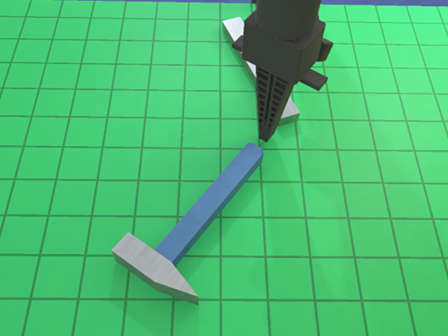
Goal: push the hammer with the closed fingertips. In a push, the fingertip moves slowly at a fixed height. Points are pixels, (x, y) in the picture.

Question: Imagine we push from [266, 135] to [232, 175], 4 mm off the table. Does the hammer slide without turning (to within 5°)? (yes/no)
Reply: yes
